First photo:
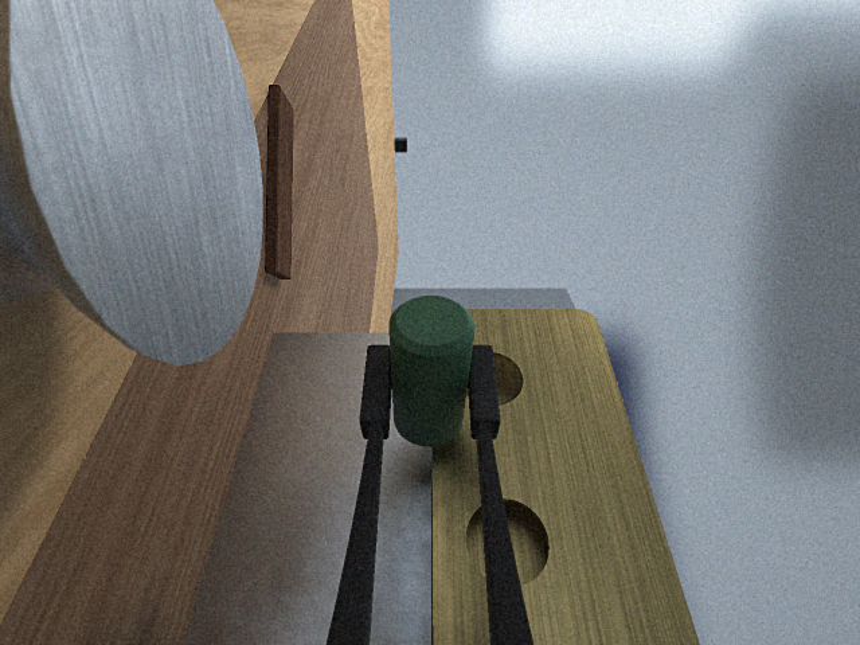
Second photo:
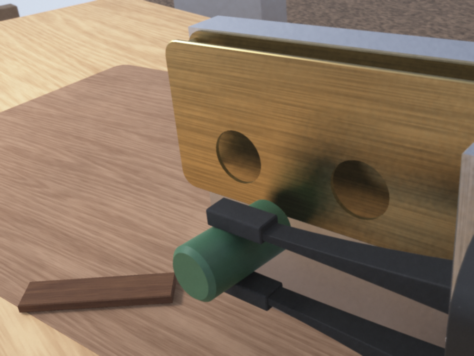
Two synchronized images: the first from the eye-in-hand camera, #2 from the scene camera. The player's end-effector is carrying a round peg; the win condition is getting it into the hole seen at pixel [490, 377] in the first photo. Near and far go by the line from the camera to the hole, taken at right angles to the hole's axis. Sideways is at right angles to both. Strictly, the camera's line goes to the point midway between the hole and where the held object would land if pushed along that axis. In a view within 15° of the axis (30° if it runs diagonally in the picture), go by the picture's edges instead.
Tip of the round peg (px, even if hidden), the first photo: [428, 419]
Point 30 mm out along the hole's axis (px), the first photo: [499, 325]
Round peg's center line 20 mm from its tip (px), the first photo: [429, 382]
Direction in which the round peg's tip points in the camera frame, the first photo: [-0.03, 0.72, 0.70]
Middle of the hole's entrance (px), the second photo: [237, 157]
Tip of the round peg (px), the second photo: [273, 223]
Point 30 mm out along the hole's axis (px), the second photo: [189, 187]
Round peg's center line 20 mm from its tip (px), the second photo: [240, 244]
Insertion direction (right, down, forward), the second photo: [0.63, -0.41, 0.66]
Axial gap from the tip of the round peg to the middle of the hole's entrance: 5 mm
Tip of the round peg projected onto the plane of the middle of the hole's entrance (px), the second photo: [281, 217]
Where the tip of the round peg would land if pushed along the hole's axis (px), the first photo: [428, 427]
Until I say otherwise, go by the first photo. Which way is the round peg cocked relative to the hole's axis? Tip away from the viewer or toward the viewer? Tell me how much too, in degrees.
5° toward
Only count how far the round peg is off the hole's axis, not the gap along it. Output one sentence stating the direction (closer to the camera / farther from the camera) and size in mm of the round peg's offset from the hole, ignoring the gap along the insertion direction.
The round peg is 23 mm closer to the camera.
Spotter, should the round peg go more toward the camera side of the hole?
No
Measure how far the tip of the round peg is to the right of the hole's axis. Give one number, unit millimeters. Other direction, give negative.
-21
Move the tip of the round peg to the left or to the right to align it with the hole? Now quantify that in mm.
21 mm right
